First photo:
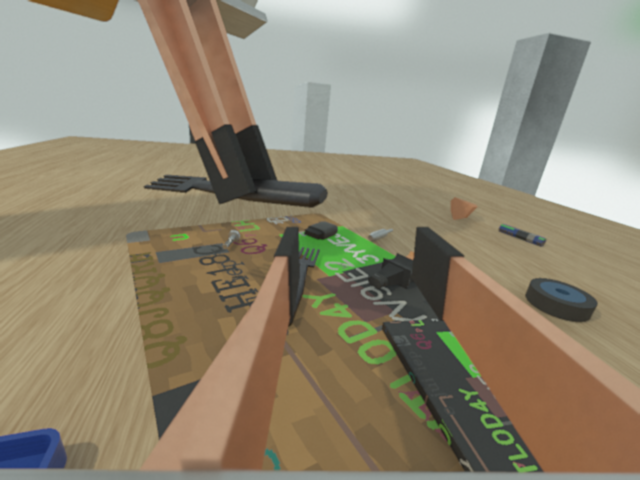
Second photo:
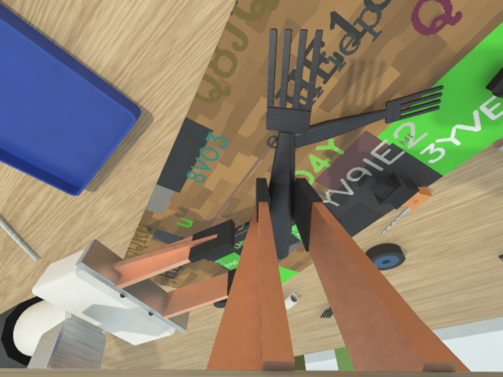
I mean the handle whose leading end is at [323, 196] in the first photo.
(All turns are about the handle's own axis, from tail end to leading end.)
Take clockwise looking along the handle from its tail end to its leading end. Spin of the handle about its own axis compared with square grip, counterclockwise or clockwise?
Clockwise

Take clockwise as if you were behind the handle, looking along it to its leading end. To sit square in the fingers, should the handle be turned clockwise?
No
